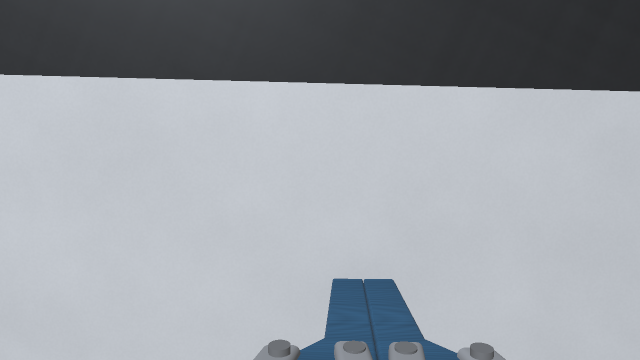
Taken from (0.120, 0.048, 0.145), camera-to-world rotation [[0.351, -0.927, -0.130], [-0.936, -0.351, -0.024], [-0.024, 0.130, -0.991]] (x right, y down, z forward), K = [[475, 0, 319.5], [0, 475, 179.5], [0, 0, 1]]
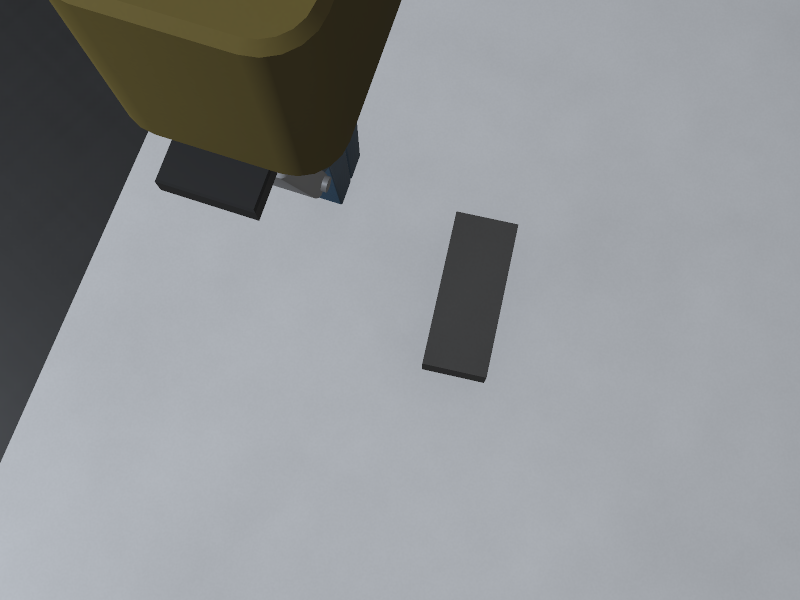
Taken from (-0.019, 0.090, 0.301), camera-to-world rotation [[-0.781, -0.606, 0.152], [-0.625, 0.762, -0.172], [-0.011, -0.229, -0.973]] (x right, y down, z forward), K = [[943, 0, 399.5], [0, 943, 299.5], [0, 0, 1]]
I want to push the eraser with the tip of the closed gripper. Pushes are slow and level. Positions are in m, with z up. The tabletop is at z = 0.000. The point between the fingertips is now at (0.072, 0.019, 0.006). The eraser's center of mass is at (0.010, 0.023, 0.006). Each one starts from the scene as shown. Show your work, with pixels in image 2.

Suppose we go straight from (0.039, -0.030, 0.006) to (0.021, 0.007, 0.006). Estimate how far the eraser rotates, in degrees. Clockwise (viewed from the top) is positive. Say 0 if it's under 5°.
Center of mass: (470, 296)
Path: (497, 123) to (472, 236)
Looking along the push, its line passes 0.004 m right of the center of mass.
That leaves almost no lever to turn it.
Answer: 0

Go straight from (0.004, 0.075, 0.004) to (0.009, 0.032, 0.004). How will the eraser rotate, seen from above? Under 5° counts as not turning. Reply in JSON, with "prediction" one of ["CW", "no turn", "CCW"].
Center of mass: (470, 296)
Path: (381, 433) to (455, 320)
The line of the push goes through the center of mass.
That leaves almost no lever to turn it.
Answer: {"prediction": "no turn"}

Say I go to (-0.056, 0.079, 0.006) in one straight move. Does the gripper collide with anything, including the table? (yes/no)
Path of the gripper's tip: (330, 173) to (529, 569)
Height above the table: 0.006 m to 0.006 m
After 0.058 m, a finger hits the eraser at (436, 303).
Answer: yes

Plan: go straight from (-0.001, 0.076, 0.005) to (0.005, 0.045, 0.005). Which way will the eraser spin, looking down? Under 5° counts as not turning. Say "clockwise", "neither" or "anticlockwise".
Center of mass: (470, 296)
Path: (393, 447) to (438, 359)
The line of the push goes through the center of mass.
That leaves almost no lever to turn it.
Answer: neither

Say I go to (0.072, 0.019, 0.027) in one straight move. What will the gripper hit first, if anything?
Path of the gripper's tip: (330, 173) to (325, 148)
Height above the table: 0.006 m to 0.027 m
Nothing is in the way.
Answer: Nothing

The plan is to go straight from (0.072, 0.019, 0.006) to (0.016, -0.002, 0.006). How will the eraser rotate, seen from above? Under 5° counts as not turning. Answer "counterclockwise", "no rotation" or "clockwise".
Center of mass: (470, 296)
Path: (330, 173) to (500, 225)
Looking along the push, its line passes 0.026 m left of the center of mass.
Pushing on the left turns it clockwise.
Answer: clockwise
